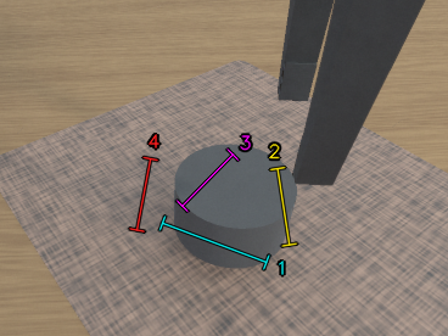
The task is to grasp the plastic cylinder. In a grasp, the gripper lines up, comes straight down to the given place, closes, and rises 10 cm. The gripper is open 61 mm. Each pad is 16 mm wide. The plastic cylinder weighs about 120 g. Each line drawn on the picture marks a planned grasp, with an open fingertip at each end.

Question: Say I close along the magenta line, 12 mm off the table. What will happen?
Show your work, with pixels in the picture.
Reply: Open fingertips: [182, 206] and [232, 154]
Way in: a finger hits the plastic cylinder at [175, 176].
Answer: A finger hits the plastic cylinder on the way in.
